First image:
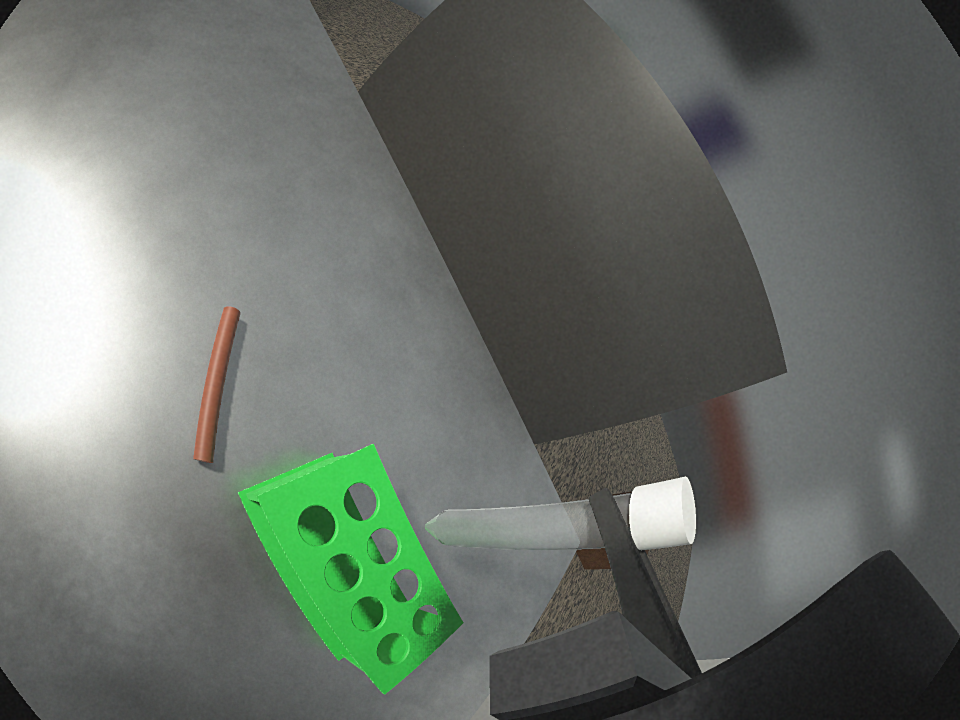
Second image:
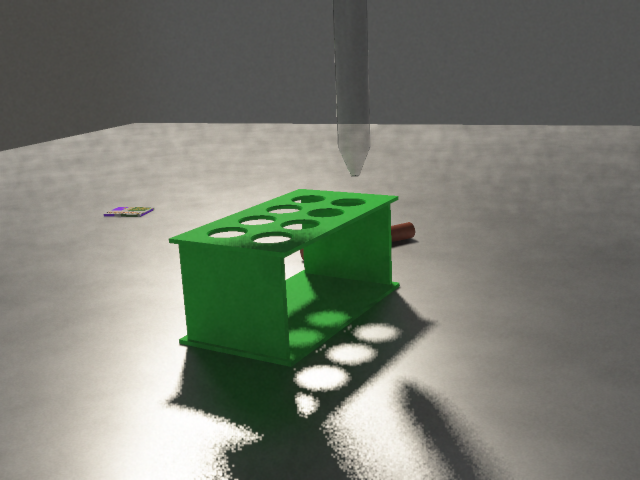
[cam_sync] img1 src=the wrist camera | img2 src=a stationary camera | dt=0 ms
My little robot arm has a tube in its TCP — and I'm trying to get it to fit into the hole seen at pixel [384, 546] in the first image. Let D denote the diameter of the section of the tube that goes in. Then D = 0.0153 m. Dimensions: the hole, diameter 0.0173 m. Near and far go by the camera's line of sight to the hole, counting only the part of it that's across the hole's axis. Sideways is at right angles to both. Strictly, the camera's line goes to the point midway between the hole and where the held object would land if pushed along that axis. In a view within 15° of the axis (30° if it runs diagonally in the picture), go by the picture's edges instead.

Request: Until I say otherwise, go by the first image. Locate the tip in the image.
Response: (428, 526)
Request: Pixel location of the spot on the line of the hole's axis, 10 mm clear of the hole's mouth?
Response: (397, 549)
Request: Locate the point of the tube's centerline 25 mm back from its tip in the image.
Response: (468, 528)
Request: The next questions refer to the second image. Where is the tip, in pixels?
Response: (355, 175)
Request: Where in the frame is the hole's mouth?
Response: (325, 212)
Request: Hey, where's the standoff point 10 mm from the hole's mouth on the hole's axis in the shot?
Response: (324, 192)
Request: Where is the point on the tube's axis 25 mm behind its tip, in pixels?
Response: (353, 122)
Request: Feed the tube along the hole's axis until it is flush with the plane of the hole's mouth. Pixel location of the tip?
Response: (356, 213)
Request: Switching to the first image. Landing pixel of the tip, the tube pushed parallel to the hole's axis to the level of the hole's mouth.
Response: (404, 524)
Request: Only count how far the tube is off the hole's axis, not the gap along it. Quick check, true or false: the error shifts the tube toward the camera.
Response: False
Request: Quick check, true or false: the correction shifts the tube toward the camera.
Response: True
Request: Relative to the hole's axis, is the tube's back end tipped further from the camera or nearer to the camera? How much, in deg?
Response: Nearer, 1 degree
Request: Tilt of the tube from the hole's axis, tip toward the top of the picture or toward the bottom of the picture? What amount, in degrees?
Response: 0 degrees
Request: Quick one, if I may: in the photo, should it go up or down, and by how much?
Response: Down, 12 mm
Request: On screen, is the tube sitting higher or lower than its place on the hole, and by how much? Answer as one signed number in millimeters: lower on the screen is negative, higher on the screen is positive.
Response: +12 mm
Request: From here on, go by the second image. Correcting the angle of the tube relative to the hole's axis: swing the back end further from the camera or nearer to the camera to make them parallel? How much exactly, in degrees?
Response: Nearer, 1 degree
